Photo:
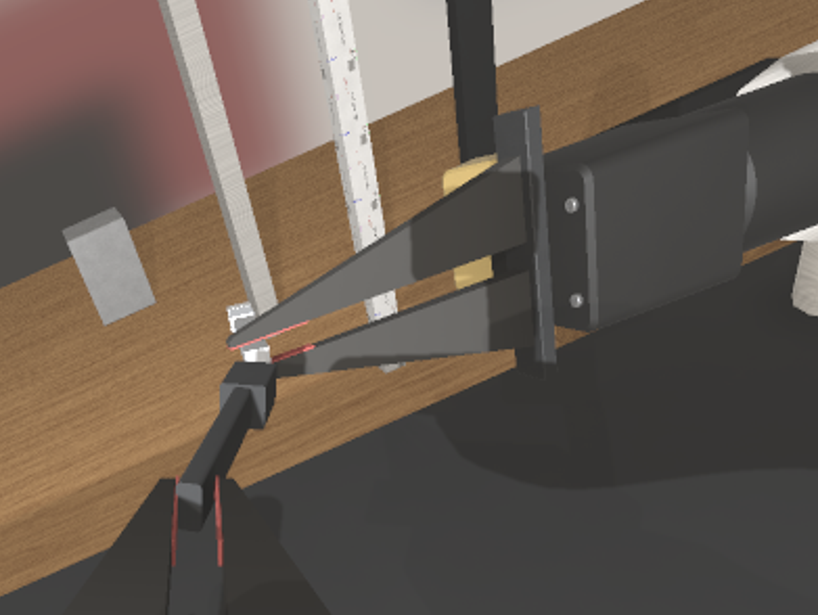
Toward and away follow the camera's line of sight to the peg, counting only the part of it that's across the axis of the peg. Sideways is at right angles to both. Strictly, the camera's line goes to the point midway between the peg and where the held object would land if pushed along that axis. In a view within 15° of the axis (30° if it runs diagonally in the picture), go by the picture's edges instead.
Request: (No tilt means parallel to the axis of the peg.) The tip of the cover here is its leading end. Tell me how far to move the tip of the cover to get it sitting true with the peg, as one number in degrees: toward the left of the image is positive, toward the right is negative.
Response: 15.7°
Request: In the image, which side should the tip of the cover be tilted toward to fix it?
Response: Left
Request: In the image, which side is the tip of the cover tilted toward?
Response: Right
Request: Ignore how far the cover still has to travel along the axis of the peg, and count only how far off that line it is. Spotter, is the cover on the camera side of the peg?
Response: Yes
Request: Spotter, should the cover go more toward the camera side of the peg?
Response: No
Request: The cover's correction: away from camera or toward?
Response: Away from the camera.
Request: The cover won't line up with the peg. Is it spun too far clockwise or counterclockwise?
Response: It's spun 12.7° too far clockwise.
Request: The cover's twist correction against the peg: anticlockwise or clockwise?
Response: The twist correction is anticlockwise.
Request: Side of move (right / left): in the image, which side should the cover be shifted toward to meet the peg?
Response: Right
